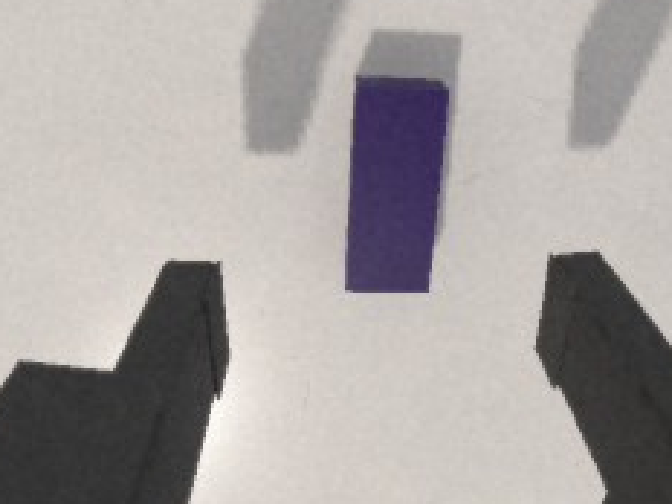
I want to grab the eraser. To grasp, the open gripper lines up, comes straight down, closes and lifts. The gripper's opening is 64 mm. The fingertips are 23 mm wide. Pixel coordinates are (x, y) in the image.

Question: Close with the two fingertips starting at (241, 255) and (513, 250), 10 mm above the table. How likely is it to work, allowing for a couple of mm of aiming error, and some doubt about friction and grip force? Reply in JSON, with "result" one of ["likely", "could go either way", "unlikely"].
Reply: {"result": "could go either way"}
